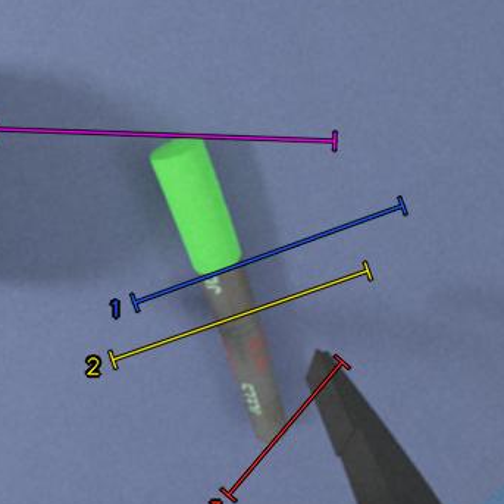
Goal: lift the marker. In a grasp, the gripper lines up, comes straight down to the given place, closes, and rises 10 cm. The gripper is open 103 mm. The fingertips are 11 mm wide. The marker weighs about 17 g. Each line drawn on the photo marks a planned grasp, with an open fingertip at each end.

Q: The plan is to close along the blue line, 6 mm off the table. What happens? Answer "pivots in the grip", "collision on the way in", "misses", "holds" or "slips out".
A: holds
